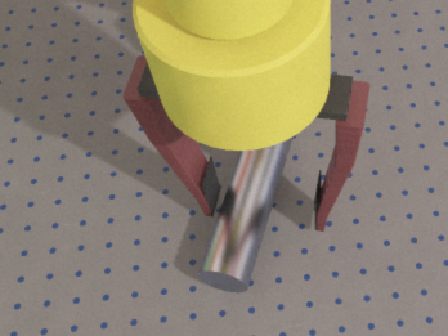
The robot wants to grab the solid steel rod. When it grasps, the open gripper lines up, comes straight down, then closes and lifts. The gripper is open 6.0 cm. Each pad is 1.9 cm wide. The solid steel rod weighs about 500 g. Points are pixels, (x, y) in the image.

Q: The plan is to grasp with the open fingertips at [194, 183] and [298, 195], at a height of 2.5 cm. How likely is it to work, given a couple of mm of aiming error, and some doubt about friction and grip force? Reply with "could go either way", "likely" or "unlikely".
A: unlikely
